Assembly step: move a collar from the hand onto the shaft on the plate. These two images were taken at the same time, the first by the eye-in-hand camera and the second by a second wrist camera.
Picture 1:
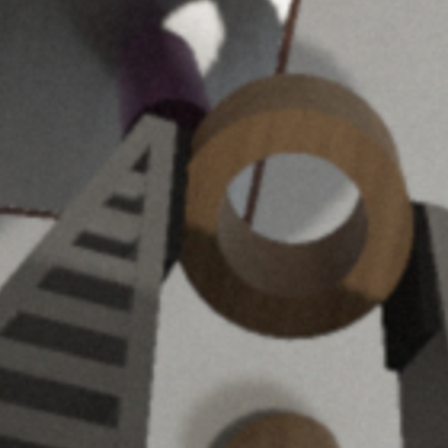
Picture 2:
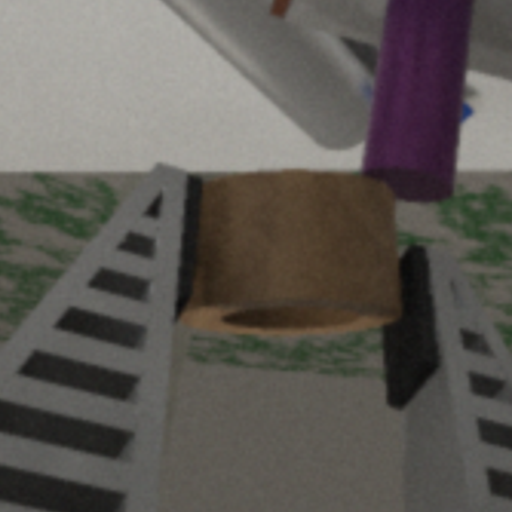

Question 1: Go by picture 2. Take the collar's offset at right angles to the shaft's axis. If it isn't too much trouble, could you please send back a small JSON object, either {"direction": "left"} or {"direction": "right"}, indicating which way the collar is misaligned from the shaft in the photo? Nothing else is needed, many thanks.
{"direction": "left"}

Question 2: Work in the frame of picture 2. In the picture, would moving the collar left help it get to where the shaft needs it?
No

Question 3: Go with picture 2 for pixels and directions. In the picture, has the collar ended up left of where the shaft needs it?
Yes

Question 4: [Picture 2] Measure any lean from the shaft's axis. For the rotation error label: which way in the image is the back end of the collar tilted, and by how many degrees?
Right, 11.2°

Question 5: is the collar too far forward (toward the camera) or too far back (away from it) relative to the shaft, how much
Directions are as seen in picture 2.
too far forward, 3.2 mm

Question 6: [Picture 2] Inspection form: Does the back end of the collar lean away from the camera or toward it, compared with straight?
The back end leans 4.1° away from the camera.

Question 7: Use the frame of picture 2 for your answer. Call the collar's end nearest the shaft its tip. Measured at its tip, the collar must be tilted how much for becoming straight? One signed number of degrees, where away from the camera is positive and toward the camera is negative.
+4.1°
